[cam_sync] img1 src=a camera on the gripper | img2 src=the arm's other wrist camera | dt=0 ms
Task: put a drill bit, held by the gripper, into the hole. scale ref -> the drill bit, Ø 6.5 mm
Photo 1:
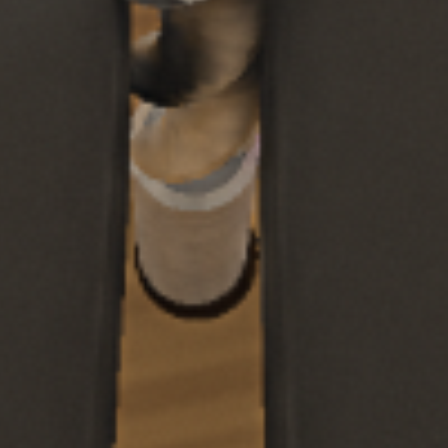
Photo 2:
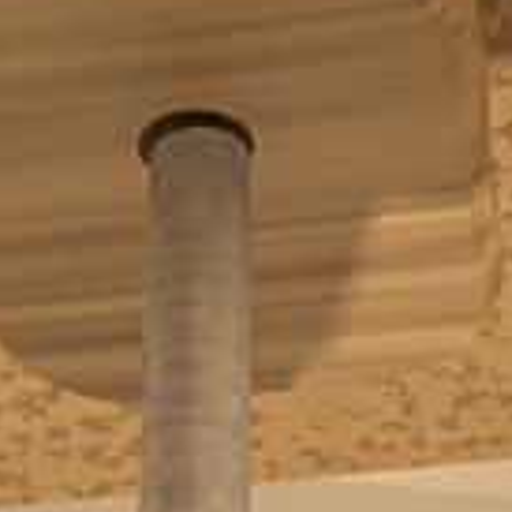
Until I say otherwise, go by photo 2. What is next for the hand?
It's lined up and straight, so push it straight in.
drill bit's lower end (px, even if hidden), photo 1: [192, 248]
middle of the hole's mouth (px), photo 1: [196, 255]
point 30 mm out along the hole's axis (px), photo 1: [199, 155]
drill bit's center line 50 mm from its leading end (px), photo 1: [195, 53]
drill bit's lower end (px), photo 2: [200, 152]
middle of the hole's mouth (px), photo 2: [196, 147]
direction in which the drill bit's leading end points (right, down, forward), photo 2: [0.02, -0.83, 0.56]
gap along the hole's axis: 0.2 mm
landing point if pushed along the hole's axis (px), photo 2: [200, 151]
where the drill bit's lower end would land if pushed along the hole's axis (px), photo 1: [192, 249]
